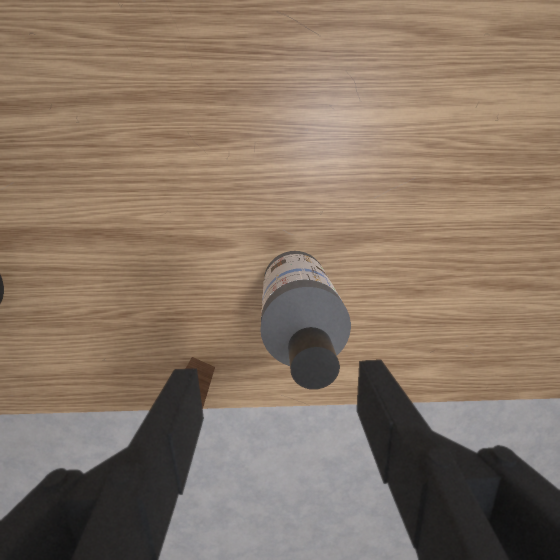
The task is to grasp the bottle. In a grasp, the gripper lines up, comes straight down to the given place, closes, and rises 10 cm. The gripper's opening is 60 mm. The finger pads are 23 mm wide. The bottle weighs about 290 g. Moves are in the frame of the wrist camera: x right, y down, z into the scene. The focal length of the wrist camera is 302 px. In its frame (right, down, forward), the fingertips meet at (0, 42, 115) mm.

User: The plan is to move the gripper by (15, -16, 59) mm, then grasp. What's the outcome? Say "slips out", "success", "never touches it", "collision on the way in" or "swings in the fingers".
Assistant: slips out

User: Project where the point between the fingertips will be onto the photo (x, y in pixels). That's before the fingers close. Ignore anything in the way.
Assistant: (304, 325)

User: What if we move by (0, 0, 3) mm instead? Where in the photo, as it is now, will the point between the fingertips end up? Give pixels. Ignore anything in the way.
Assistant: (279, 387)

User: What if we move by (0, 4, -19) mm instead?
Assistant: (279, 425)

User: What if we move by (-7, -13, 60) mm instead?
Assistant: (268, 330)

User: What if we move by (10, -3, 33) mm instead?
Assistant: (299, 358)

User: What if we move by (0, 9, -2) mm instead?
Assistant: (279, 416)

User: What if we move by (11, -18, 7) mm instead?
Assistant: (307, 340)

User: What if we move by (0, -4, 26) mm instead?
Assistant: (279, 360)

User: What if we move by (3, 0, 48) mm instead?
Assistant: (284, 358)
